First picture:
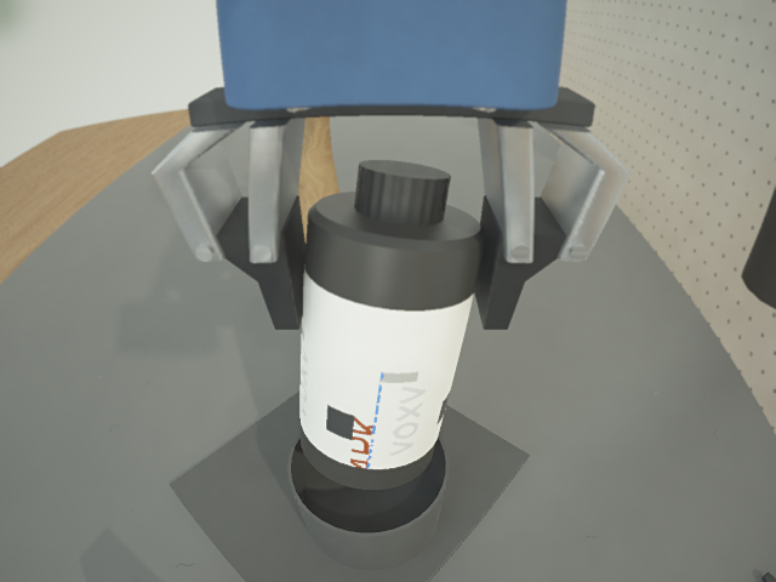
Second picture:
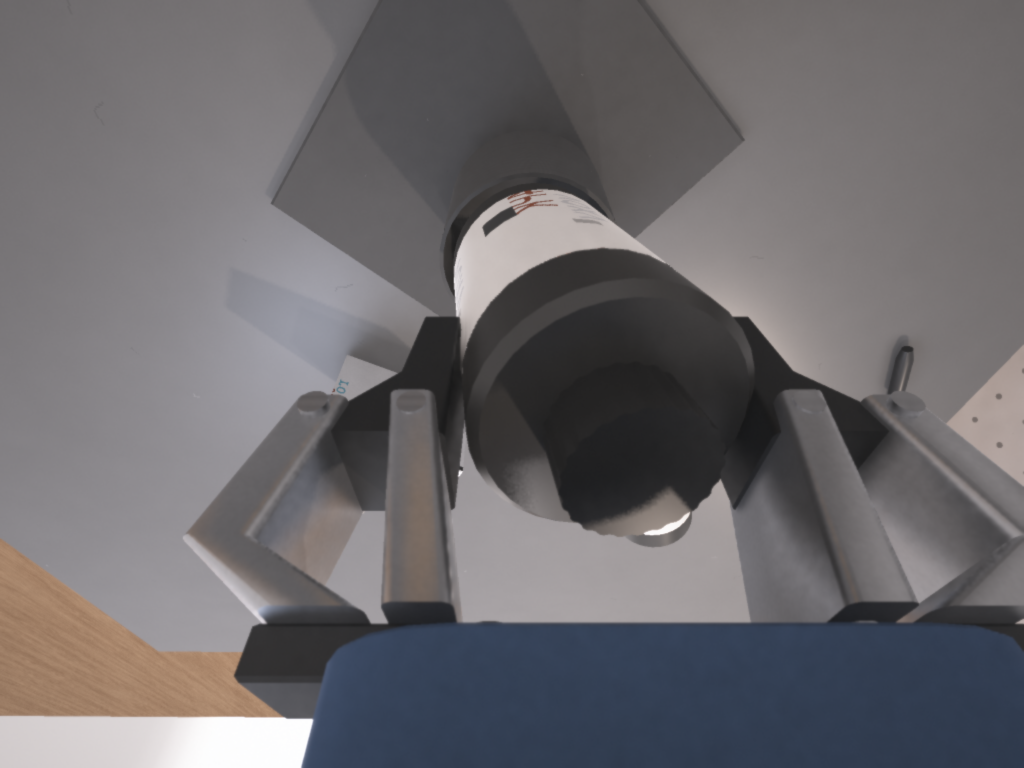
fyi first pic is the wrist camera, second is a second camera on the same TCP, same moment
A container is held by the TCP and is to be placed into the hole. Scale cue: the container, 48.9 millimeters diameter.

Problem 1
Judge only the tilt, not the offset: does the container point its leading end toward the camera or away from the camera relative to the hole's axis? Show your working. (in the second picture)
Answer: Leading end at [530, 264]
50 mm back along its center line: [566, 332]
If it were straight, that would be at [537, 369]
The difference has a component of 30.8 px toward the camera
At about 3.32 px/mm, that's 30.8 / 3.32 = 9.3 mm
Its rear end leans asin(9.3 / 50) = 11° that way, so its leading end points away from the camera
Final answer: away
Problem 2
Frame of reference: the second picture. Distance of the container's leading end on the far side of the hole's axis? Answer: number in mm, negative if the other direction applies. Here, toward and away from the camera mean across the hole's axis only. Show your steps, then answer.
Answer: The second picture: leading end at [530, 264], hole at [530, 266]
The first picture: leading end at [367, 441], hole at [367, 461]
Let g be the gap along the axis, d the offset away from the second picture's camera, and s the offset to the right in the second picture
s ≈ 0.1 mm
In the second picture it looks -0.5 mm out along the axis: 0.49 g + 0.87 d = -0.5
In the first picture it looks 7.6 mm out along the axis: 0.51 g - 0.86 d - 0.02 s = 7.6
Solving: g = 7.1 mm, d = -4.6 mm
Final answer: -4.6
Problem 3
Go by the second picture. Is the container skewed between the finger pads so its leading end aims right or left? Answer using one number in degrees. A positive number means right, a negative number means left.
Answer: -7
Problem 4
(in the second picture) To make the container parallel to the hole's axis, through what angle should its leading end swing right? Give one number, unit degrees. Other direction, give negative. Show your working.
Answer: Leading end at [530, 264]
50 mm back along its center line: [566, 332]
If it were straight, that would be at [537, 369]
The difference has a component of 30.8 px right
At about 4.3 px/mm, that's 30.8 / 4.3 = 7.2 mm
Its rear end leans asin(7.2 / 50) = 8° that way, so its leading end points left
Final answer: 8
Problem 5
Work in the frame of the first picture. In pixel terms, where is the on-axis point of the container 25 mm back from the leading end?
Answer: [374, 390]
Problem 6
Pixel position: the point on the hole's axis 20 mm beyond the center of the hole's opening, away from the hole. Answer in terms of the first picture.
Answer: [365, 432]
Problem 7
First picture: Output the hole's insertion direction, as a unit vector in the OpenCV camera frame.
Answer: [0.00, 0.80, 0.60]
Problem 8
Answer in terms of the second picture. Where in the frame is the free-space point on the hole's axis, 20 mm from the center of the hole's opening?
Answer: [532, 299]
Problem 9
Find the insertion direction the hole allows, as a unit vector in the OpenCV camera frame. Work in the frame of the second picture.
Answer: [0.00, -0.68, 0.73]
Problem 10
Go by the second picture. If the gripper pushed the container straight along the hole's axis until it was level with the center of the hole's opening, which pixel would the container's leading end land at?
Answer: [530, 253]
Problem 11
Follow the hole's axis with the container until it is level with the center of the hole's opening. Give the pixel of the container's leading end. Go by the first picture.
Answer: [367, 451]
